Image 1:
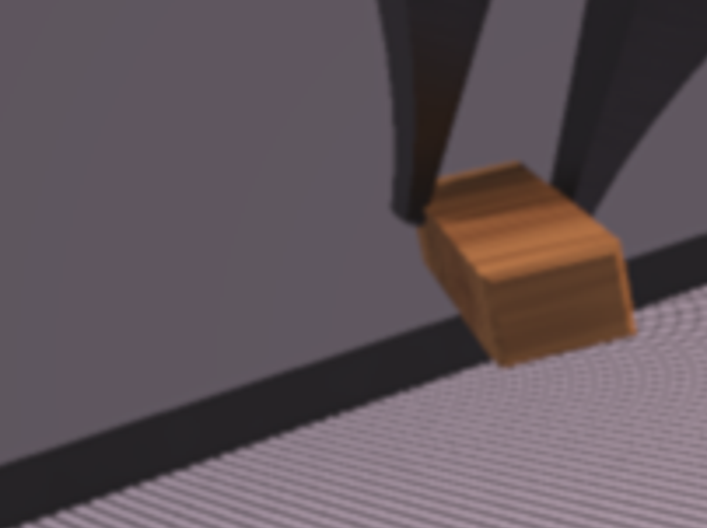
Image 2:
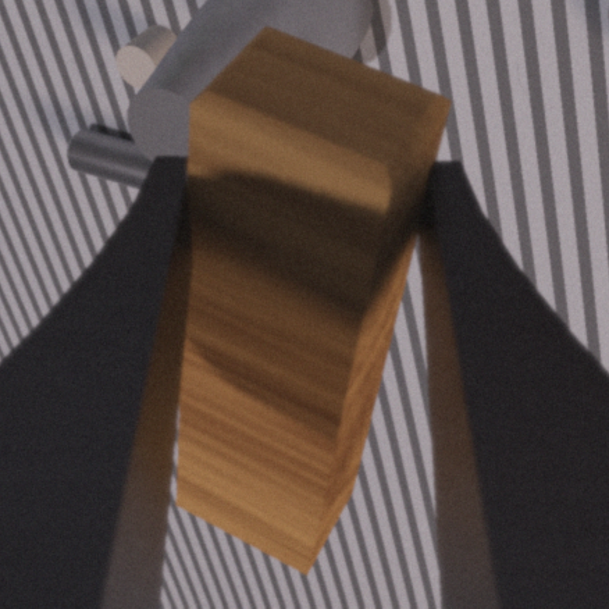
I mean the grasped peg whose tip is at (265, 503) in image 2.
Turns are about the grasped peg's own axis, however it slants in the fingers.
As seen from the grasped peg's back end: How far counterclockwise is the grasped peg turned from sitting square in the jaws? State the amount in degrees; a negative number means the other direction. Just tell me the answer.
-26.5
